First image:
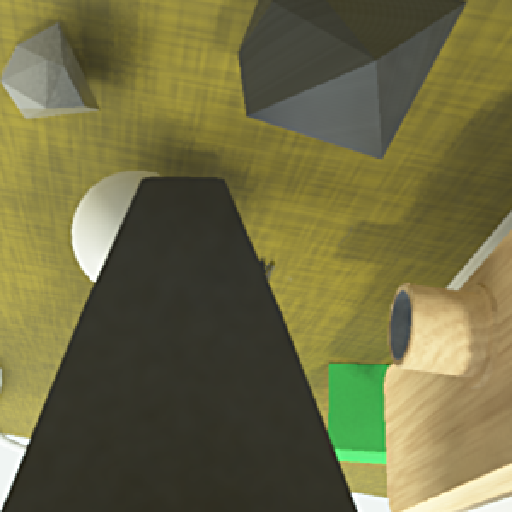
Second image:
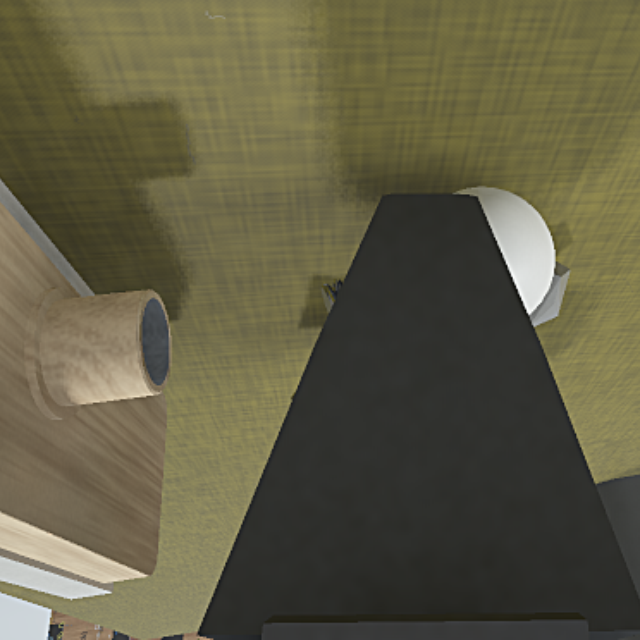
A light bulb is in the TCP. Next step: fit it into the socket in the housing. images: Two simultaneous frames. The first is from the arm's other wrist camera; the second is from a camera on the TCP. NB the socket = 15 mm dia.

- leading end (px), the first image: (263, 290)
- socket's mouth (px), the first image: (399, 324)
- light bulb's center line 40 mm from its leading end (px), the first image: (101, 217)
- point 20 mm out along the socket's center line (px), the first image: (307, 312)
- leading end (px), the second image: (334, 319)
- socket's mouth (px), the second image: (156, 341)
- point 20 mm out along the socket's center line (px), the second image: (274, 327)
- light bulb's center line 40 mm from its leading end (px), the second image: (522, 242)
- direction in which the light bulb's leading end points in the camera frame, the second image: [-0.89, 0.35, -0.29]
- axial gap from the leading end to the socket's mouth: 30.1 mm
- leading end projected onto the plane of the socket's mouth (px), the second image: (163, 340)
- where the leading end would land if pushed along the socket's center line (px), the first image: (404, 309)

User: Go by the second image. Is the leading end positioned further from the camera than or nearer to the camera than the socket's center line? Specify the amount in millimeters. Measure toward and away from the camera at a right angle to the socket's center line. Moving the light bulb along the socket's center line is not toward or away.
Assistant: further, 4.1 mm

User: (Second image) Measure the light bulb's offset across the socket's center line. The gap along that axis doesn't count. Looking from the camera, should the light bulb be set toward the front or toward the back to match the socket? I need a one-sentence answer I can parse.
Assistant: It should be set toward the front.

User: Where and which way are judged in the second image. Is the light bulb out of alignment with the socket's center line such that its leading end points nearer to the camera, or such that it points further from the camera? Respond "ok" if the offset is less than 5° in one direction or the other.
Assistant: nearer

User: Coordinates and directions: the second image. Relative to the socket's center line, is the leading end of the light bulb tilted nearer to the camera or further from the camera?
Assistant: nearer

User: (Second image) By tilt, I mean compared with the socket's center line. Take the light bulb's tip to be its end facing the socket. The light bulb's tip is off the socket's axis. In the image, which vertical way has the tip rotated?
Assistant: Down

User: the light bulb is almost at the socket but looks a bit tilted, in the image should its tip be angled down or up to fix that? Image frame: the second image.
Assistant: its tip should be angled up.
